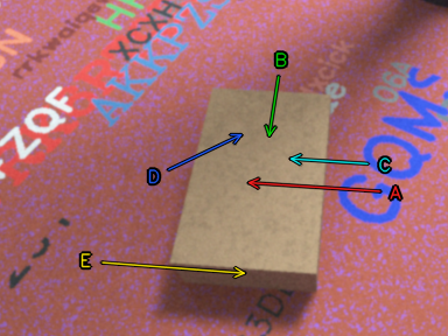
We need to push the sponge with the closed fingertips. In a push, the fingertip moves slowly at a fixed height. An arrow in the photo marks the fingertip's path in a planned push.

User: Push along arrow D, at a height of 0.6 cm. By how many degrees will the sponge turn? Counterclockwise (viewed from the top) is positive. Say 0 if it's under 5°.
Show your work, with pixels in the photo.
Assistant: The push goes from [168, 169] to [240, 134].
In the photo, it goes mostly right.
The center of mass is at [261, 183]. Projected to the push's height, it's at [263, 190].
The push's line passes above the center of mass.
Pushing right, above the center of mass, turns it clockwise.
Answer: -26
